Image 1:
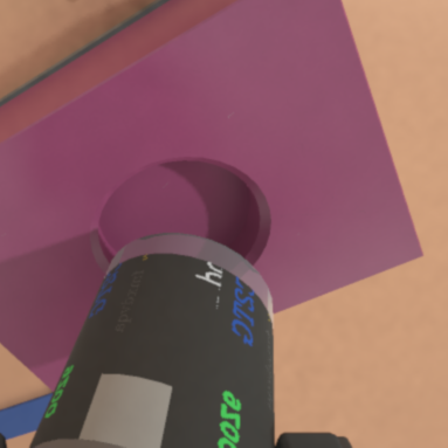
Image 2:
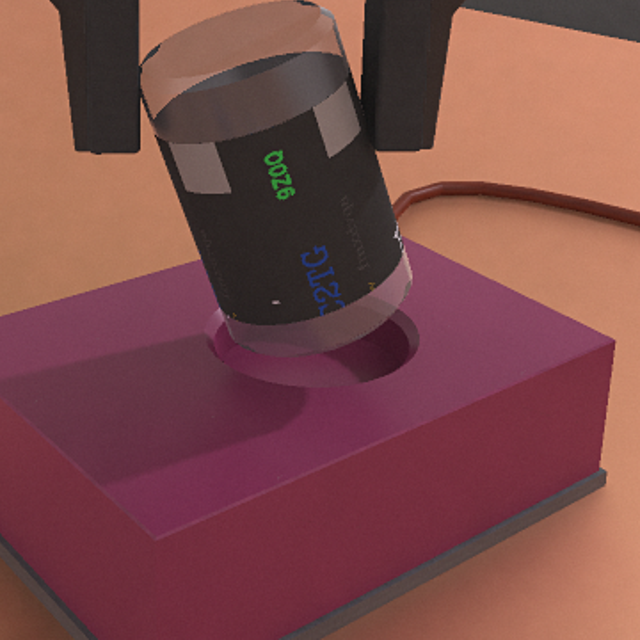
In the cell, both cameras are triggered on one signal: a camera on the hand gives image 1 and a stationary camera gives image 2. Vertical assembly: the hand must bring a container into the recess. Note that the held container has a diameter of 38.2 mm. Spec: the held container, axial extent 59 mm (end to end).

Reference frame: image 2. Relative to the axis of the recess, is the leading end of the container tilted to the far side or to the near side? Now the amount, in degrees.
4° to the far side

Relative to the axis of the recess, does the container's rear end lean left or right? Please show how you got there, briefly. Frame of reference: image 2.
Leading end at [322, 306]
50 mm back along its center line: [245, 80]
If it were straight, that would be at [332, 65]
The difference has a component of 85.4 px left
At about 5.4 px/mm, that's 85.4 / 5.4 = 15.8 mm
Its rear end leans asin(15.8 / 50) = 18° that way, so its leading end points right
Answer: Left

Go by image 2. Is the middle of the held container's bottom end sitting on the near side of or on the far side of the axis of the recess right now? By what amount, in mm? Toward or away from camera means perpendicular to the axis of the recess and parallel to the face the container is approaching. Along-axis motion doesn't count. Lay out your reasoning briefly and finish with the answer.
Image 2: leading end at [322, 306], recess at [312, 332]
Image 1: leading end at [186, 292], recess at [179, 236]
Let g be the gap along the axis, d the offset away from image 2's camera, and s the offset to the right in image 2
s ≈ 1.8 mm
In image 2 it looks 5.3 mm out along the axis: 0.89 g + 0.47 d = 5.3
In image 1 it looks 13.1 mm out along the axis: 0.64 g - 0.69 d + 0.33 s = 13.1
Solving: g = 10.4 mm, d = -8.5 mm
Answer: 8.5 mm to the near side
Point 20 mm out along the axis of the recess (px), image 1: [195, 296]
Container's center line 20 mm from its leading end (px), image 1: [170, 364]
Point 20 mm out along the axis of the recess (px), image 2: [315, 244]
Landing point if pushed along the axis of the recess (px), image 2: [320, 352]
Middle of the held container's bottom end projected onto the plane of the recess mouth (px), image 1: [178, 262]

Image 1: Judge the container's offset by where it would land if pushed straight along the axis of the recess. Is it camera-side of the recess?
No.

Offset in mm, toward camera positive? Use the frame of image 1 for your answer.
-8.4 mm
